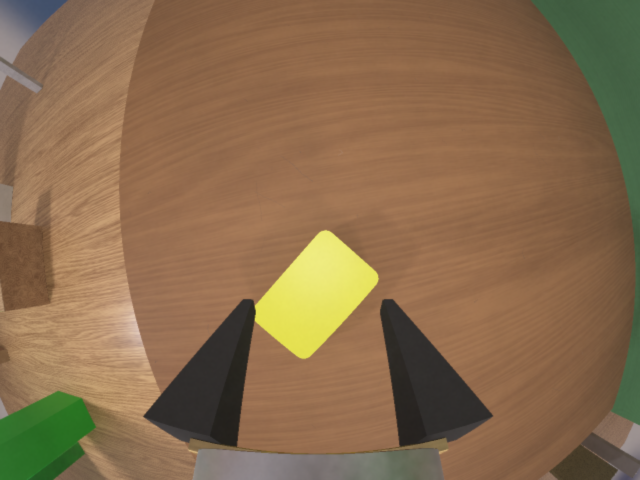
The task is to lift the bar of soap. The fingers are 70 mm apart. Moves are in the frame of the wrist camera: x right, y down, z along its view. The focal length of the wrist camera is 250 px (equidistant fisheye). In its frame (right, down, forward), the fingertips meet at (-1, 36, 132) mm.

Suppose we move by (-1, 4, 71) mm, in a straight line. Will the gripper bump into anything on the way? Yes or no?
Yes

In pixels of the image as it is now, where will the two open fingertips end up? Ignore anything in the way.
(275, 287) and (360, 287)

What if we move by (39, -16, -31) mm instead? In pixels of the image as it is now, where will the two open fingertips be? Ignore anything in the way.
(326, 287) and (473, 281)

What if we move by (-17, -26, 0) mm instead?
(224, 258) and (352, 258)

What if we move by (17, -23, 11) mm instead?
(286, 262) and (404, 262)

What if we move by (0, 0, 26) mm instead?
(264, 295) and (371, 295)

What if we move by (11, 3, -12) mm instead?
(270, 317) and (406, 315)

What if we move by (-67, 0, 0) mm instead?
(156, 296) and (259, 305)

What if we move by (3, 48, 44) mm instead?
(276, 349) and (367, 349)

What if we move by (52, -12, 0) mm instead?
(348, 285) and (462, 280)
